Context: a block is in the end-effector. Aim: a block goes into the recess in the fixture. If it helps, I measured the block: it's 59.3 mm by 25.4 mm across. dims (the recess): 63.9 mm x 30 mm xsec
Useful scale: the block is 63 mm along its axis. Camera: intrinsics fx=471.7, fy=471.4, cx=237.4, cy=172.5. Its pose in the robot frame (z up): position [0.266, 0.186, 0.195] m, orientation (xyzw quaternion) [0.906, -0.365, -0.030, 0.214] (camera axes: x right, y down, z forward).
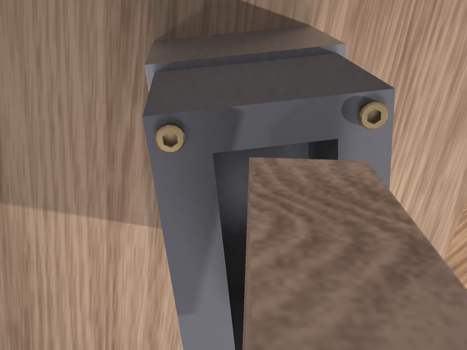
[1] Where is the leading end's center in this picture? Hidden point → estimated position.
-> (298, 277)
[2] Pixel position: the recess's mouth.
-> (281, 258)
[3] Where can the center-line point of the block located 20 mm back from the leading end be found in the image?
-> (308, 331)
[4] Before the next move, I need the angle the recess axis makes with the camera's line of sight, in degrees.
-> 36 degrees
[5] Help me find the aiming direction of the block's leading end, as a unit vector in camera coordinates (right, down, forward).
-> [0.02, -0.33, 0.94]
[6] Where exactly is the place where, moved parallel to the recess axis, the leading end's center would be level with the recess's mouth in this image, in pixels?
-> (288, 248)
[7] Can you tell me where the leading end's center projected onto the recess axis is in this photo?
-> (291, 287)
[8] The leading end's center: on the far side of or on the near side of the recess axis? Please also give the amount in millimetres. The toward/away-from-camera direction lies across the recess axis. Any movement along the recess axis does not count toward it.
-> Near side, 2.4 mm
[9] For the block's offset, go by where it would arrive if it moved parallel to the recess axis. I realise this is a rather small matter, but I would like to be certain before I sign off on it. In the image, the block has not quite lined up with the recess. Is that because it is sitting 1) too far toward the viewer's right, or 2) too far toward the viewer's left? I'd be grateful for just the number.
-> 1
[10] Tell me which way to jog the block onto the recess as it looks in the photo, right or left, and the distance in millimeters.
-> Left, 2.4 millimeters
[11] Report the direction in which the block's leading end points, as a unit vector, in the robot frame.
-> [0.03, -0.14, -0.99]
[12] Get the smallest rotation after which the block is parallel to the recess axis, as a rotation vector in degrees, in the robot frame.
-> [8, 2, 0]
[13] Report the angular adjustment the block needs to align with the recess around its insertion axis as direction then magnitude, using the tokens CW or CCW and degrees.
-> CCW 6
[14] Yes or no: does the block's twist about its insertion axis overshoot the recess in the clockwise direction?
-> Yes
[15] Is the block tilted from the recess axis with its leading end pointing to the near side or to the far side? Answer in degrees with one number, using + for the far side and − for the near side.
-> 7
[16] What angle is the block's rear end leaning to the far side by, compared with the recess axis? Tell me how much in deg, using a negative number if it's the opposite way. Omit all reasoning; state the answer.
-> -7
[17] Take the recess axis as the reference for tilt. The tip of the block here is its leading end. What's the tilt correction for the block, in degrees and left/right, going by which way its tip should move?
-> 5° left
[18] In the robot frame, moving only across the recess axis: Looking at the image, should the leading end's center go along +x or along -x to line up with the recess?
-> -x
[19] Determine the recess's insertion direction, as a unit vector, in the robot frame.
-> [0.00, 0.00, -1.00]
